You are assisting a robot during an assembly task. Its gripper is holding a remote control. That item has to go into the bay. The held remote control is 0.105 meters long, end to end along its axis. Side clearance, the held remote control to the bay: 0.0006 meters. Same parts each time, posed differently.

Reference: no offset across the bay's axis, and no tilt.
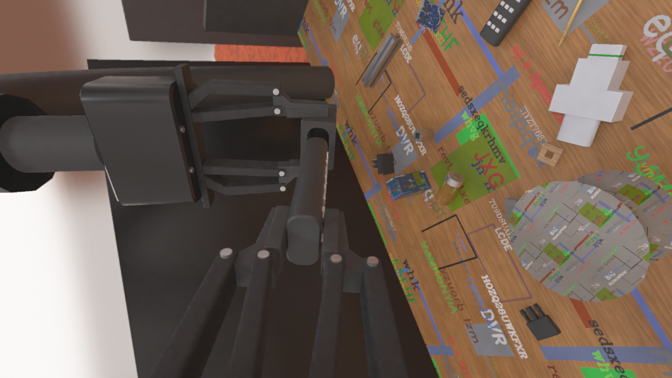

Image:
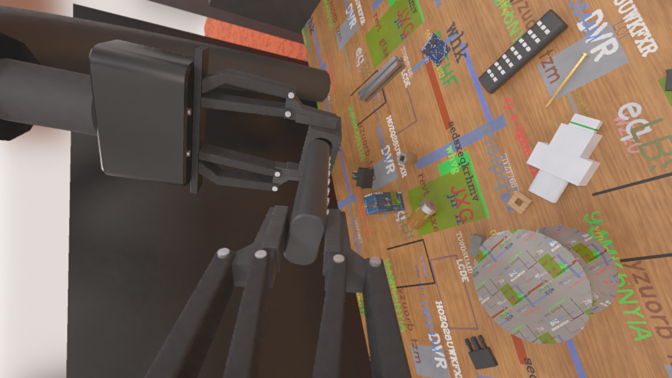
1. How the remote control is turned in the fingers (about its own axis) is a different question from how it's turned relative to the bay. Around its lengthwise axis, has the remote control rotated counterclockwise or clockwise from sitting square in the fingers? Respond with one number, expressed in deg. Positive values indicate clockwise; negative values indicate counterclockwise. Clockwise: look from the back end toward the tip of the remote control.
12

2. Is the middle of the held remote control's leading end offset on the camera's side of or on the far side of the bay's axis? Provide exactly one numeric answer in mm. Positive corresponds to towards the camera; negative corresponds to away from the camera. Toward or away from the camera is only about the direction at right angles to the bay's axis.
6.6

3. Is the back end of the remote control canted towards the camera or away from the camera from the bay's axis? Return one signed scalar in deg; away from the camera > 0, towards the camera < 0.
-1
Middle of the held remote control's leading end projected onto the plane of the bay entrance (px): [317, 147]
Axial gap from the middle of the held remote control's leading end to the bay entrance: 20.6 mm

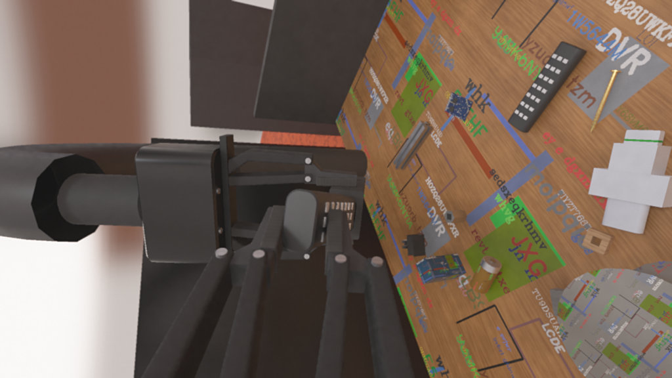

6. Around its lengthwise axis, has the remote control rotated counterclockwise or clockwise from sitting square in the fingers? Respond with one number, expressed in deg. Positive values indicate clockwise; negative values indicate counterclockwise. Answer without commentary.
4

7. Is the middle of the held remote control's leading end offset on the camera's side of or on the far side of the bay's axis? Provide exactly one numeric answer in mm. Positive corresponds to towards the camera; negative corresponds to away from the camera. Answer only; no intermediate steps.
3.5

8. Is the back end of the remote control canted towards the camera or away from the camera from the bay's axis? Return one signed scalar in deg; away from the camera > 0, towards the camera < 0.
-14
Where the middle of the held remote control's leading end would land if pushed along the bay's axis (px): [345, 210]
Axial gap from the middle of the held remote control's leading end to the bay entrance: 8.8 mm

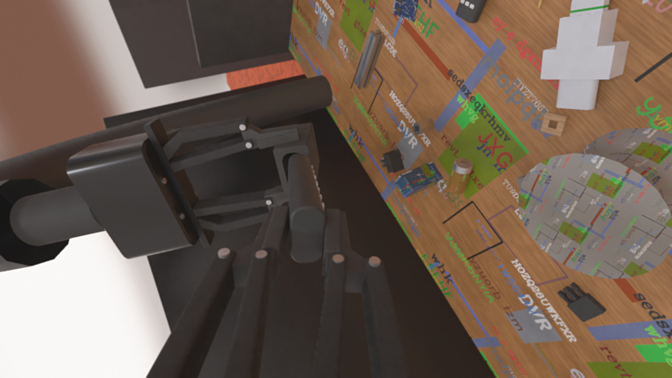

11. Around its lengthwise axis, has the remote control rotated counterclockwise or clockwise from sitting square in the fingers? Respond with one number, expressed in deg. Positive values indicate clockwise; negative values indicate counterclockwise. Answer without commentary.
-1

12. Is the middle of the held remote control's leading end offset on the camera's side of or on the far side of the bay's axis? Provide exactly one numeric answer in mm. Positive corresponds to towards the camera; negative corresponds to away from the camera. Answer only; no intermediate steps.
5.3

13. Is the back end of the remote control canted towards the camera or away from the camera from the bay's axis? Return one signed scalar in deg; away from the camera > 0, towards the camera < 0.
-11
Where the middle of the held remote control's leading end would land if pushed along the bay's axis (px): [300, 165]
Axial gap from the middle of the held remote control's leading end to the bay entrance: 12.5 mm

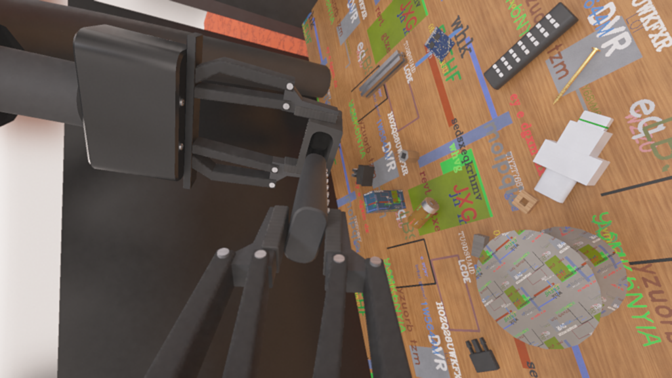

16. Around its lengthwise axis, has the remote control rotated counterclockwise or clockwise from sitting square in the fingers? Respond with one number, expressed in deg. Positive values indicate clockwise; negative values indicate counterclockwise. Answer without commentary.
14

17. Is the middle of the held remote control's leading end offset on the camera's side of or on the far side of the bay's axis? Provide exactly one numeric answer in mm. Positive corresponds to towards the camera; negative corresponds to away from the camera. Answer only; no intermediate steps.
-13.9

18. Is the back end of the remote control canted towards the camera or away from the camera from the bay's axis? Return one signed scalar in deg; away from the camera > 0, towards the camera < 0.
-9
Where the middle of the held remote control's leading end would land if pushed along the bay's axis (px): [313, 165]
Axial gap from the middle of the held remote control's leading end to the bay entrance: 11.7 mm
